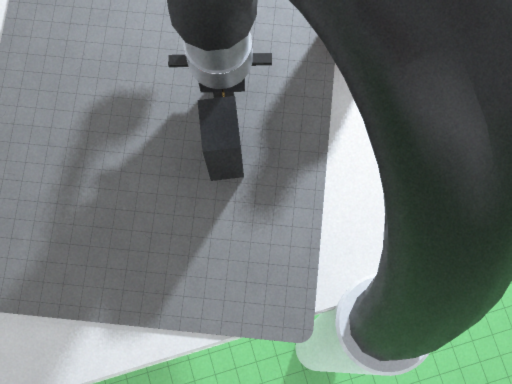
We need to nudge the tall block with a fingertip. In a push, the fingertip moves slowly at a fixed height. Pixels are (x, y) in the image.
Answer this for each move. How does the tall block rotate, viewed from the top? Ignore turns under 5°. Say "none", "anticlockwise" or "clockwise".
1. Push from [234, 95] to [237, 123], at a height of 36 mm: clockwise
